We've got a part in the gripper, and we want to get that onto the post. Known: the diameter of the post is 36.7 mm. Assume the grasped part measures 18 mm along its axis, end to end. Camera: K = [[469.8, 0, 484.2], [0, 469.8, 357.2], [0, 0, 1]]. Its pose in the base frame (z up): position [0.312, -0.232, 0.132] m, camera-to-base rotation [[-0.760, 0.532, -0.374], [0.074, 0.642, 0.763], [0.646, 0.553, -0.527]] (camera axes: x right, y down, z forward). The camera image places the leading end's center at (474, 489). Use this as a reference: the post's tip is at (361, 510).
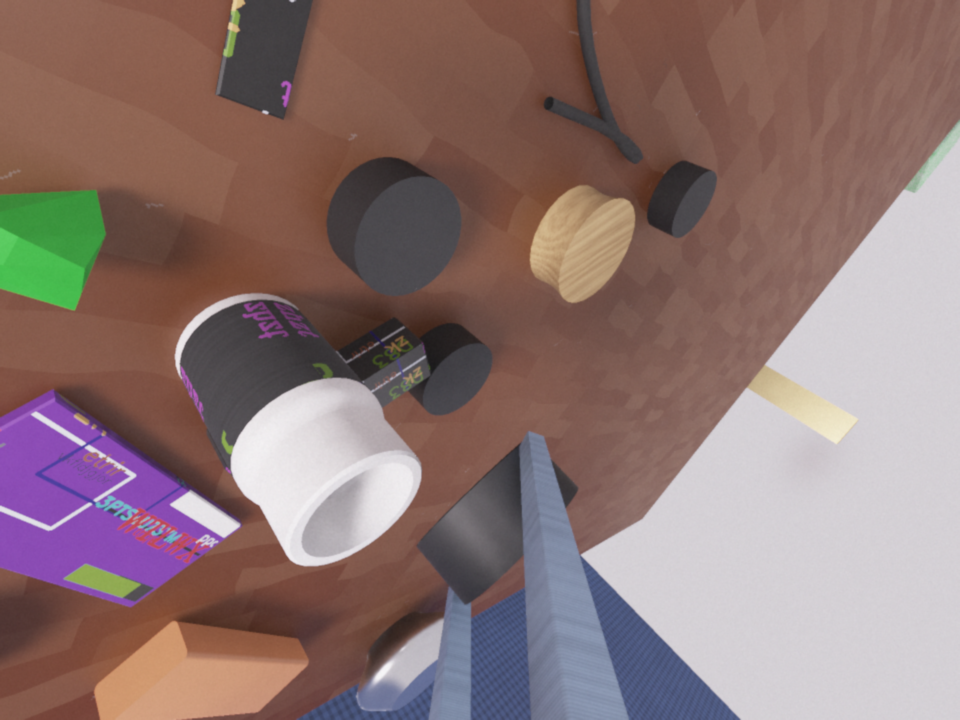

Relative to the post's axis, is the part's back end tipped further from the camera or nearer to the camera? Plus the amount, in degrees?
19 deg further

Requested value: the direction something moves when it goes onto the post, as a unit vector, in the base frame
[0.00, 0.00, -1.00]

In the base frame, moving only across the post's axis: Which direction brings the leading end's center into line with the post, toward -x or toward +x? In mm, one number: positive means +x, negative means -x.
25.6
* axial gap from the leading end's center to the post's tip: 11.7 mm
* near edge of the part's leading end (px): (479, 480)

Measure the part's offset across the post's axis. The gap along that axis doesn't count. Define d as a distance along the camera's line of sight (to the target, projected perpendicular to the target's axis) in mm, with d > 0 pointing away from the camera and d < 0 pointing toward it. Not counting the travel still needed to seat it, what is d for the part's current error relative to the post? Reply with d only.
9.7

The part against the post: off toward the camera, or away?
away
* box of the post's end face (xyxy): [290, 455, 421, 565]

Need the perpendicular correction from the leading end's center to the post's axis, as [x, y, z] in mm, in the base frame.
[25.6, -6.9, 0.0]
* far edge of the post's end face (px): (385, 531)
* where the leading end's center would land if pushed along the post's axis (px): (447, 460)

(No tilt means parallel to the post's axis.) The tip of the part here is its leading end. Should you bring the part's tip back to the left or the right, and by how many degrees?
The right, 2°

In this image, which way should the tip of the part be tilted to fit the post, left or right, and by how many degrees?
Right, 2 degrees

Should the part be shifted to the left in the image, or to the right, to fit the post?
It should be shifted to the left.

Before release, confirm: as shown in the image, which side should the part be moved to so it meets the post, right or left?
Left
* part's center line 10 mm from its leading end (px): (501, 519)
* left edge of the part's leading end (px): (416, 546)
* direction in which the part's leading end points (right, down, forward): [-0.68, -0.69, 0.22]
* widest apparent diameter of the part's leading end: 157 px
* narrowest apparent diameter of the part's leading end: 7 px
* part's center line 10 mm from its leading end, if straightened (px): (500, 517)
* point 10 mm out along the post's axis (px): (383, 541)

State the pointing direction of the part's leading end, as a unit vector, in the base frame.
[0.07, -0.32, -0.94]
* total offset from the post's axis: 26.5 mm
